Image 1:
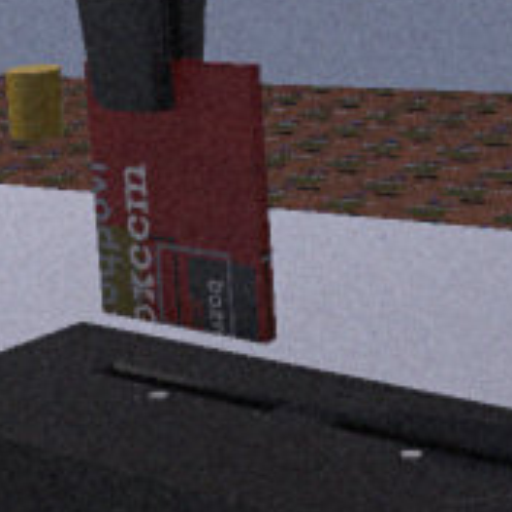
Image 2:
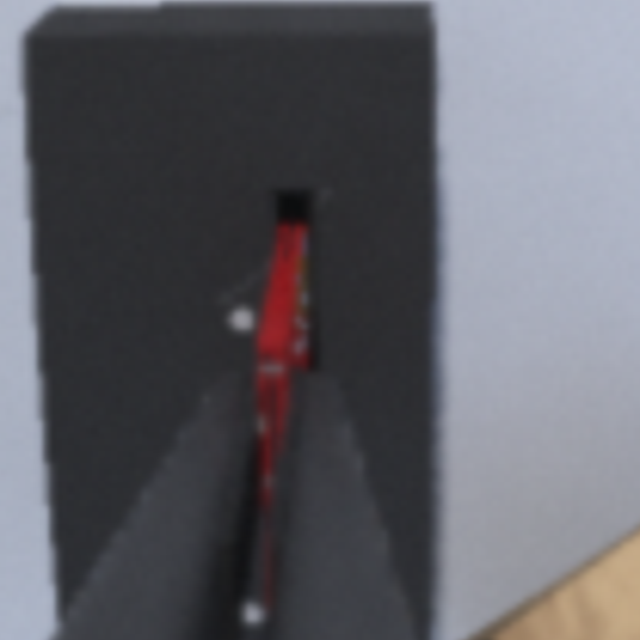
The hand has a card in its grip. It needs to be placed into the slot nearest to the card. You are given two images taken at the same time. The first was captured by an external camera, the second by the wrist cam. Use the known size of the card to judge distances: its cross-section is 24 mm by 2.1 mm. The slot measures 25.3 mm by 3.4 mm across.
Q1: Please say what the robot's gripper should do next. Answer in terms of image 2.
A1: It's lined up and straight, so push it straight in.
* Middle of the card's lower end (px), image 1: [186, 326]
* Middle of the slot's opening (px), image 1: [186, 385]
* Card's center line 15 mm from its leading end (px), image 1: [177, 203]
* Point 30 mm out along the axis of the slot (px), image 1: [169, 139]
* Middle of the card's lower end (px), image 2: [295, 346]
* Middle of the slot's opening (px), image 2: [294, 318]
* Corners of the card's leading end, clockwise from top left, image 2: [281, 224], [304, 225], [308, 462], [286, 462]
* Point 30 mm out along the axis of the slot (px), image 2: [277, 436]
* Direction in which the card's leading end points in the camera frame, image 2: [0.00, -0.26, 0.97]
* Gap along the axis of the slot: 7.3 mm
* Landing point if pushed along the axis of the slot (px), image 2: [298, 321]
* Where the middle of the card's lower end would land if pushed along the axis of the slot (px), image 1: [190, 385]
